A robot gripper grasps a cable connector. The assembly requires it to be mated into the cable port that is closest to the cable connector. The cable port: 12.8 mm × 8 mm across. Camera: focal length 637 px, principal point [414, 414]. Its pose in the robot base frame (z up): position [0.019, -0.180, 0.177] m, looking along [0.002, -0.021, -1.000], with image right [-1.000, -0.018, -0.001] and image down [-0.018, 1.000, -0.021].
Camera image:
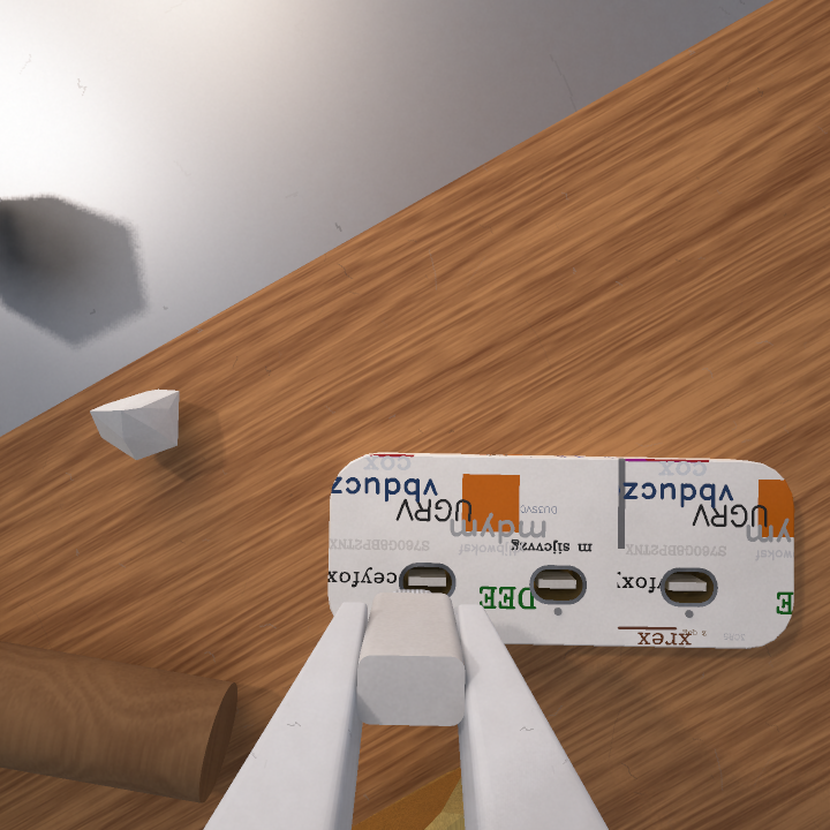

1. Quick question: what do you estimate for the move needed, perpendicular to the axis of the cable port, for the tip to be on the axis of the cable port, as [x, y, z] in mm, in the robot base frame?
[-3.8, -2.0, 0.0]

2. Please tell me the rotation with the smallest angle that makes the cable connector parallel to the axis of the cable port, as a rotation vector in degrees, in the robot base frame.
[0, 0, 0]

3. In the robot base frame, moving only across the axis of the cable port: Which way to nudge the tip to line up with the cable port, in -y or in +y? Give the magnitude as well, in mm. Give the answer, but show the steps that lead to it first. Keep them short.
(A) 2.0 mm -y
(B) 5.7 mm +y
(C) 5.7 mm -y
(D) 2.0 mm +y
Move right ≈ 3.8 mm, along [-1.00, -0.02, 0.00]
Move down in the image ≈ -1.9 mm, along [-0.02, 1.00, 0.00]
y: 3.8 × -0.02 + -1.9 × 1.0 = -2.0 mm
Final answer: A

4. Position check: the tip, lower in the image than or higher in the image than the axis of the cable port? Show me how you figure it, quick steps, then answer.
Tip at [412, 604], cable port at [427, 582]
Gap along the axis ≈ 14.3 mm
Pushed straight in, it lands at [412, 589]
Its miss has a component of 7.3 px down in the image
Scale that way ≈ 3.88 px/mm
Offset = 7.3 / 3.88 = 1.9 mm
Final answer: lower
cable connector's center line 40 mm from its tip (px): [411, 668]
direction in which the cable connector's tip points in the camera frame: [0.00, 0.02, 1.00]
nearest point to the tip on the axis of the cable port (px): [428, 596]
